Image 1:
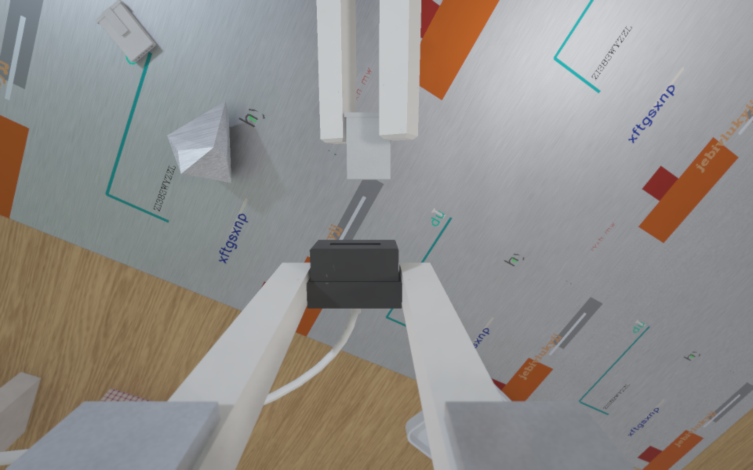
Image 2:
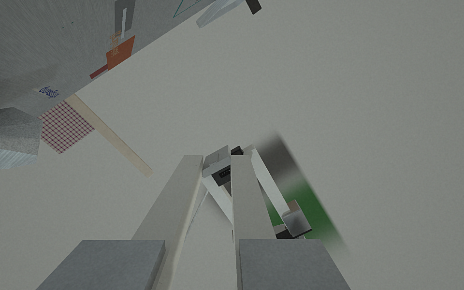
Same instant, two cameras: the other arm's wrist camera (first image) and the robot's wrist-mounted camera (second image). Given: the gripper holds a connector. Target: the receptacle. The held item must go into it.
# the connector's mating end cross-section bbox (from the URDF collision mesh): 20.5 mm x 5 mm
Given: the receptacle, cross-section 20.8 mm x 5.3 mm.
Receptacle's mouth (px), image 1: (355, 244)
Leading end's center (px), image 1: (368, 179)
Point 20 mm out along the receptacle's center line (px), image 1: (354, 195)
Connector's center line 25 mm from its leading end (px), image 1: (368, 124)
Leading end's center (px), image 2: (218, 153)
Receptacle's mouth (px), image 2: (229, 171)
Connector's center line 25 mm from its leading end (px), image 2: (216, 164)
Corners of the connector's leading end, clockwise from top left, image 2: (205, 156), (227, 144), (230, 149), (208, 161)
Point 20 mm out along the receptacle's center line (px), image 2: (229, 180)
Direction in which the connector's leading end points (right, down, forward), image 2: [-0.01, -0.28, 0.96]
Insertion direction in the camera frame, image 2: [-0.01, -0.28, 0.96]
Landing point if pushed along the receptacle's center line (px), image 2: (219, 144)
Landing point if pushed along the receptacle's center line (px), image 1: (368, 232)
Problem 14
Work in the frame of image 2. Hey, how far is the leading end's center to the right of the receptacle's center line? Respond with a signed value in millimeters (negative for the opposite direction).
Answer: -10
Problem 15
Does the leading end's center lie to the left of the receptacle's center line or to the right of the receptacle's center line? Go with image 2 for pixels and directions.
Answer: Left
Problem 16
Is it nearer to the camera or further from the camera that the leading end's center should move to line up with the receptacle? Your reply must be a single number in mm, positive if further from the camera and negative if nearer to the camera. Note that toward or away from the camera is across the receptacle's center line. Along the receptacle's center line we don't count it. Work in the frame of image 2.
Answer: +26
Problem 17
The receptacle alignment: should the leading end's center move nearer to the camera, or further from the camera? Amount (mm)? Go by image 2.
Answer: Further, 26 mm
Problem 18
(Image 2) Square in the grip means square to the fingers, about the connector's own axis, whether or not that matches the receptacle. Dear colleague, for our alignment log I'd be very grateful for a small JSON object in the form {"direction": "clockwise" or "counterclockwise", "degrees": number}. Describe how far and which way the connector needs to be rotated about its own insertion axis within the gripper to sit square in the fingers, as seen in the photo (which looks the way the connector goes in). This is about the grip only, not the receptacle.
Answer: {"direction": "clockwise", "degrees": 30}
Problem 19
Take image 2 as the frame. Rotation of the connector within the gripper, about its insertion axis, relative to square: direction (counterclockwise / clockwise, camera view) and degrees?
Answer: counterclockwise, 30°
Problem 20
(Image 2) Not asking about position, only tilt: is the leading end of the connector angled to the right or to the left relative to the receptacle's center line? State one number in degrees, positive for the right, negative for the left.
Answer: 0
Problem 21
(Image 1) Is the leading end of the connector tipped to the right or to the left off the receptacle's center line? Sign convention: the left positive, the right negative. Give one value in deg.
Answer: 0
